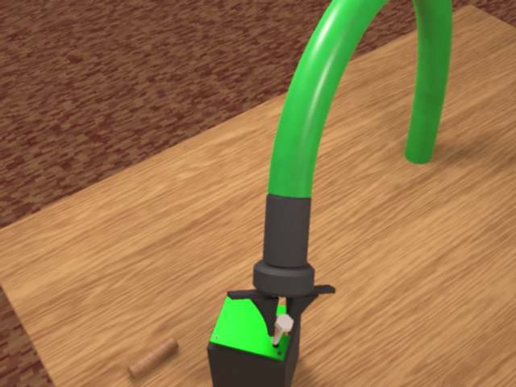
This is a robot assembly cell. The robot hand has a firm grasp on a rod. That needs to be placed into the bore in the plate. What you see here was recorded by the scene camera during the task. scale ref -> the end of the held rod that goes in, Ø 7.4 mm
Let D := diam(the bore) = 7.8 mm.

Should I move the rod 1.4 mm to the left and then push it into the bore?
Not yet. That move goes the wrong way. Tilt the rod's back end 17° to the left and 6° toward the viewer, pivoting on its tip. Shift the rod 1.4 mm to the right. Then guide it straight in.
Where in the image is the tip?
(274, 341)
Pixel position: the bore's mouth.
(275, 345)
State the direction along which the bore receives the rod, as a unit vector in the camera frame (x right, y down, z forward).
[0.02, 0.68, 0.73]
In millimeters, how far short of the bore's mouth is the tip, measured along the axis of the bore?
6.9 mm
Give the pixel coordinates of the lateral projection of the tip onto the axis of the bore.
(275, 341)
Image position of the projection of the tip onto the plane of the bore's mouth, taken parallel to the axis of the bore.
(274, 344)
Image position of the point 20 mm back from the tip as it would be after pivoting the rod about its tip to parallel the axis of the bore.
(274, 332)
